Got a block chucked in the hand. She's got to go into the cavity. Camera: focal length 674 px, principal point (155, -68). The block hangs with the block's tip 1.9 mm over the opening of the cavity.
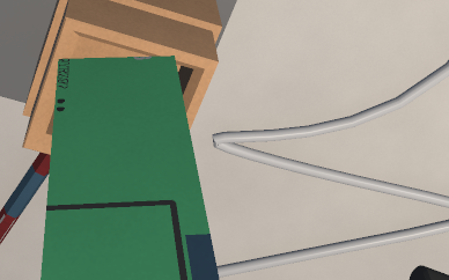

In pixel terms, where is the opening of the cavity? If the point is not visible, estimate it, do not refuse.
(118, 106)
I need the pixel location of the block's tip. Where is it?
(116, 104)
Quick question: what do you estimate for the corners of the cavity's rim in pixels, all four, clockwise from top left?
(78, 39), (194, 73), (155, 168), (44, 138)
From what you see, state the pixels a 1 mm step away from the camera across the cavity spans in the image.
3.6
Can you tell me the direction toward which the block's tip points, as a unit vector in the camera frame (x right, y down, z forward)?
[-0.09, -0.39, 0.91]
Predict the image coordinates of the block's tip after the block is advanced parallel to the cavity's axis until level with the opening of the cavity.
(117, 99)
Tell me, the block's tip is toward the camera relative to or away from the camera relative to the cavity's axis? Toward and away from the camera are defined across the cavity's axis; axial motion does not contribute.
Toward
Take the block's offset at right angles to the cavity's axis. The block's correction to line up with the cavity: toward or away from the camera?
Away
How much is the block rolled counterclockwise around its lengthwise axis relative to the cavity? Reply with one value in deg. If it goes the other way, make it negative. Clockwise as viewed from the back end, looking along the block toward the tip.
17.6
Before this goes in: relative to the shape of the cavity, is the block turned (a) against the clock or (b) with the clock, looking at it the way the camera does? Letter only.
a
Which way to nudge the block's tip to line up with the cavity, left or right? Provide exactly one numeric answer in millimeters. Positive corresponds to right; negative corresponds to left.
0.4
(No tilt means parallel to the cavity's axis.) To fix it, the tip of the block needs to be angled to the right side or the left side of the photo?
It needs to be angled to the right side.
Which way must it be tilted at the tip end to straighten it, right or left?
right
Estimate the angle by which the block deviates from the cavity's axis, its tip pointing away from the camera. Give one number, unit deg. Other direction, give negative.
-3.3
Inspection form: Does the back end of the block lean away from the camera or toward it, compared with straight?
The back end leans 3.3° away from the camera.
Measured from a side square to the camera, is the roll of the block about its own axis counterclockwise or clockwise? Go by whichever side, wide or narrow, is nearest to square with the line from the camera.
Clockwise
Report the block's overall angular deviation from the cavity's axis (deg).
5.3
